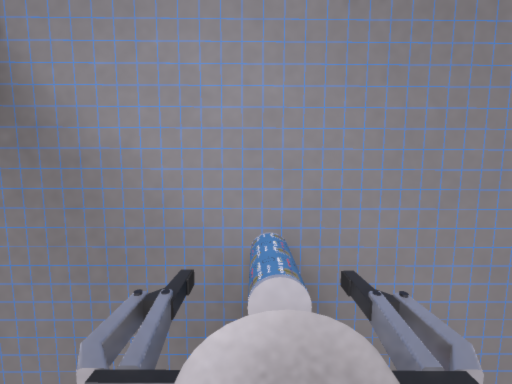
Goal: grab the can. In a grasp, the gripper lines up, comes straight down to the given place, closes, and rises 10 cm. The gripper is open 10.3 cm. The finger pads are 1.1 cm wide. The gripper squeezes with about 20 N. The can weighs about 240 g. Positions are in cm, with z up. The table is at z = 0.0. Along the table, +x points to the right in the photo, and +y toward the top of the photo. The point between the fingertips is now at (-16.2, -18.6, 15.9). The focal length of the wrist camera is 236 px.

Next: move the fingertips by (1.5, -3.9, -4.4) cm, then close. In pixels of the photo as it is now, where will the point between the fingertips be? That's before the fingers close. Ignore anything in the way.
(281, 296)

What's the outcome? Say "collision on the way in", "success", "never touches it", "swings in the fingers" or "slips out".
success
